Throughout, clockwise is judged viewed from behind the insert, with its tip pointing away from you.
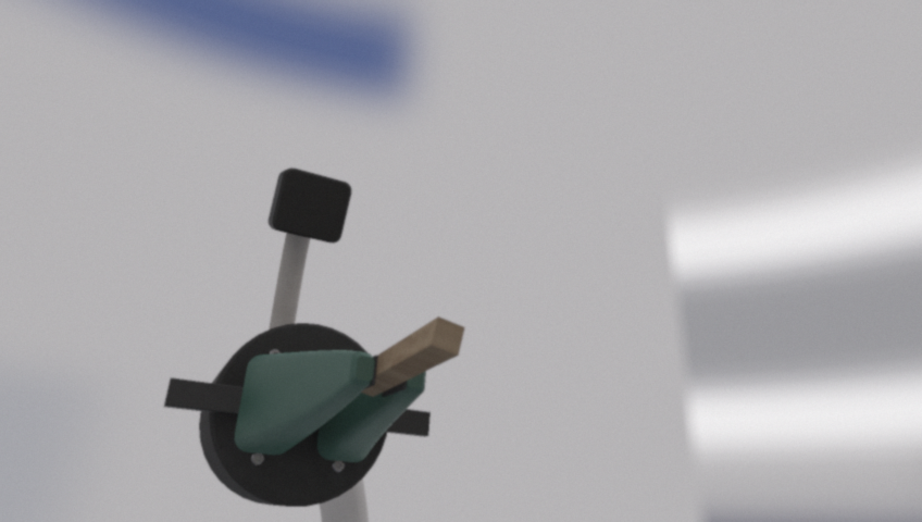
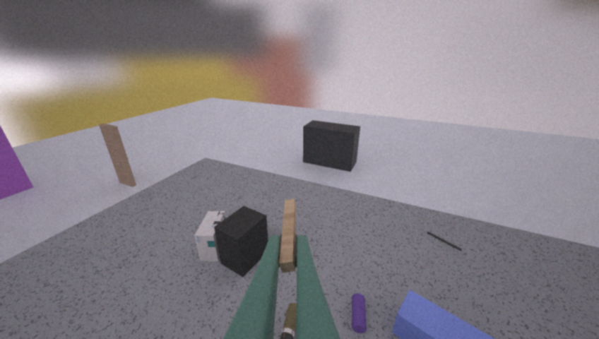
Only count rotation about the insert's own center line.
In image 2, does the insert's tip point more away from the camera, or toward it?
away
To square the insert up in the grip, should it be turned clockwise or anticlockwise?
clockwise
